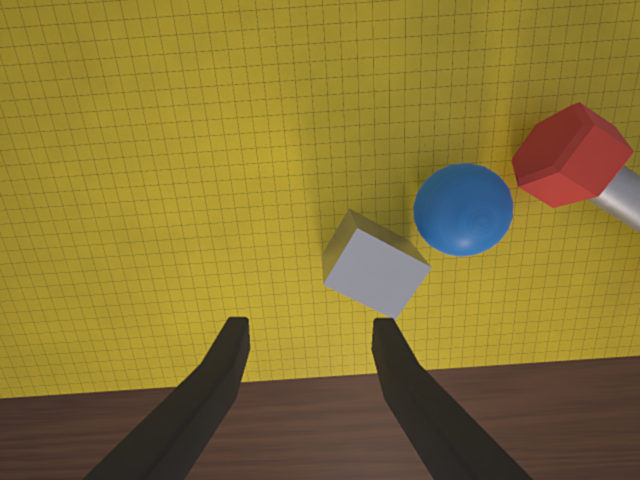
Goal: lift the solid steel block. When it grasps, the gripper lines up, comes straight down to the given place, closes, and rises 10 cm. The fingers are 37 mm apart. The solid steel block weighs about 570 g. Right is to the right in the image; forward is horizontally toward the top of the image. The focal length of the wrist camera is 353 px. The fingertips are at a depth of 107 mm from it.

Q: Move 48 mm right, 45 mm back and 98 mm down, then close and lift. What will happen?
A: It slips out as the fingers close.
